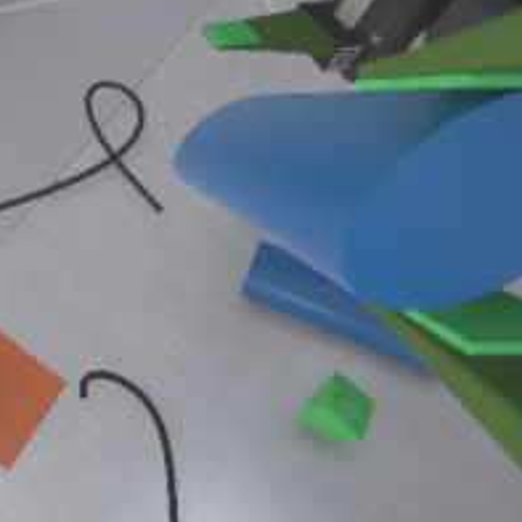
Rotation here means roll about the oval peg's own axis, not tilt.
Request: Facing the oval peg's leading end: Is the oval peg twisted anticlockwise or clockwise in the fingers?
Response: clockwise
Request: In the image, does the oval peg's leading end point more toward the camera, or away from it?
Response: away
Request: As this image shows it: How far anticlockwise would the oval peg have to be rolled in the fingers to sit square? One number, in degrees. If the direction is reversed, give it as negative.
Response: -31.2
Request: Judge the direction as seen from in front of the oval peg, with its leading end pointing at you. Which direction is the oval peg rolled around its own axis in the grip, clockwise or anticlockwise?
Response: clockwise
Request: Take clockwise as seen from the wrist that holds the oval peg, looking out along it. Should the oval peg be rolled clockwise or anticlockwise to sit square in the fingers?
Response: clockwise
